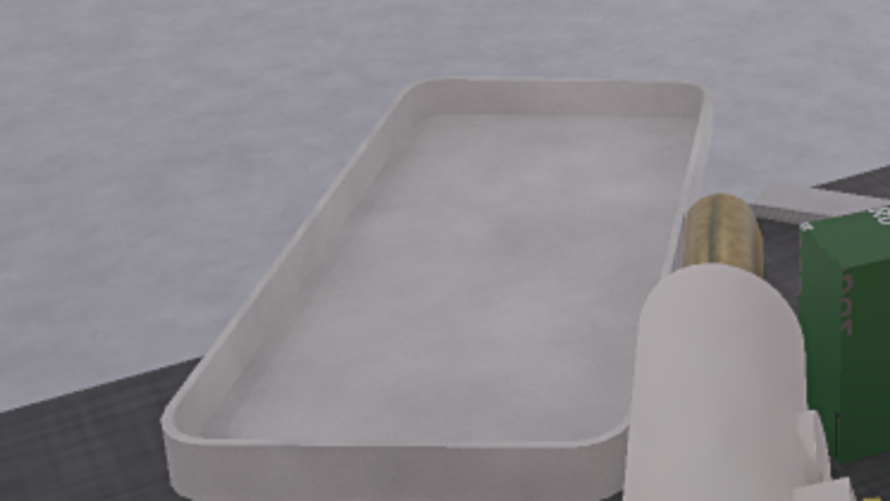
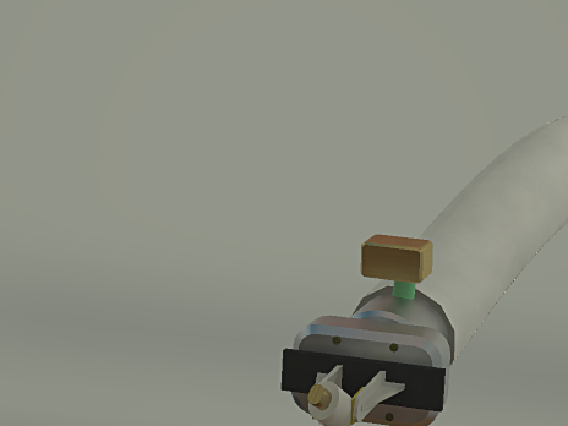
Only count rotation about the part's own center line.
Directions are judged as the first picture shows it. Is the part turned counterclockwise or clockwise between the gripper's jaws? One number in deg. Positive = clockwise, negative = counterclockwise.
-14
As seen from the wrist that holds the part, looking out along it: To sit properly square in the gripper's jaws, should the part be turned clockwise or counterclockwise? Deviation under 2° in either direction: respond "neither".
clockwise
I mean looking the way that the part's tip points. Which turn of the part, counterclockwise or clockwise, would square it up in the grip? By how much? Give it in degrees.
clockwise, 14°
